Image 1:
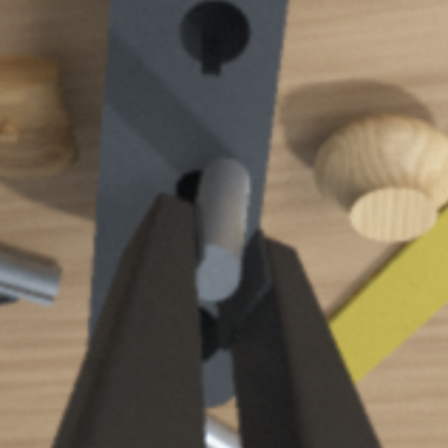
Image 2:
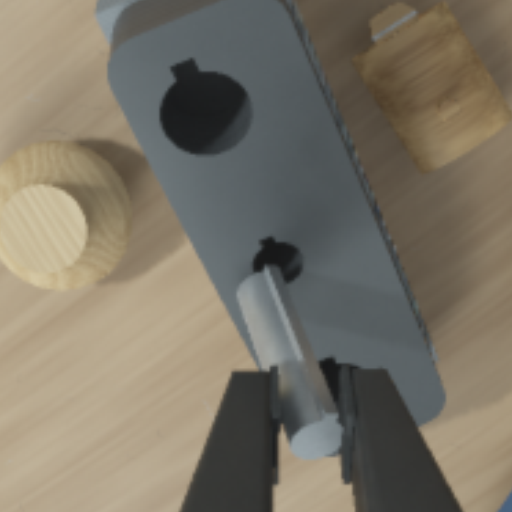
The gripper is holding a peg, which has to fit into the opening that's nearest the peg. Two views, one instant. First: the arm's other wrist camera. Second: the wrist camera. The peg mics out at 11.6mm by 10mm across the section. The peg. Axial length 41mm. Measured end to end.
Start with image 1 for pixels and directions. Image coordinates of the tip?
[225, 180]

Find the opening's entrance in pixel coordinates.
[198, 191]

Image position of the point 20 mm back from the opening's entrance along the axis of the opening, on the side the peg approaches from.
[198, 247]

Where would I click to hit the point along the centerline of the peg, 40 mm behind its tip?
[210, 269]

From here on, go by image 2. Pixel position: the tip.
[261, 290]

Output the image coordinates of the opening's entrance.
[278, 264]

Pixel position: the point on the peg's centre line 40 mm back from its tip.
[315, 434]

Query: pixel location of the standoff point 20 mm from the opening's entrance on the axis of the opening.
[288, 323]

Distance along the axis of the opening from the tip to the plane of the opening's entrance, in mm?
1 mm

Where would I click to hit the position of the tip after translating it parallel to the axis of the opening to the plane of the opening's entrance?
[260, 287]

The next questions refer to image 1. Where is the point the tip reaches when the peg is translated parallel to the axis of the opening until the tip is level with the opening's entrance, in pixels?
[225, 178]

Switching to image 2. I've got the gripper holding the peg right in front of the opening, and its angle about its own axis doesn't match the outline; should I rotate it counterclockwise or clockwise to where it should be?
Rotate it 41.7° counterclockwise.

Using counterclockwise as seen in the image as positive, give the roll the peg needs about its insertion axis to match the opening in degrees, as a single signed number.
41.7

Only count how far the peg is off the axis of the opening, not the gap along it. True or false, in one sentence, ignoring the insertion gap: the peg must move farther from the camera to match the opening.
False, it must not move farther from the camera.

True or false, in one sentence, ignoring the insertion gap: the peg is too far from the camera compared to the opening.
True, it is too far from the camera.

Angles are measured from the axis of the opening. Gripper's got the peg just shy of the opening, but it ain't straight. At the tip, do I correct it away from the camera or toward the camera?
Away

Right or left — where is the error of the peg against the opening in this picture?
Left

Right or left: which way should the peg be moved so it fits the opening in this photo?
right

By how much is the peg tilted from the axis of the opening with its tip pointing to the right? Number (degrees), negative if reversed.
-8.3

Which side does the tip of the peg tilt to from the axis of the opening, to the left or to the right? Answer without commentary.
left

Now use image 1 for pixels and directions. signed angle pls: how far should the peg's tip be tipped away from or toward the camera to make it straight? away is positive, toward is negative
-9.5°

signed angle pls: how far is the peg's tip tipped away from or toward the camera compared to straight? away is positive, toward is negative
+9.5°

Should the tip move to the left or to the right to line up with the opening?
left

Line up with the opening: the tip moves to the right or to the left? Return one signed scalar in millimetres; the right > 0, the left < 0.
-6
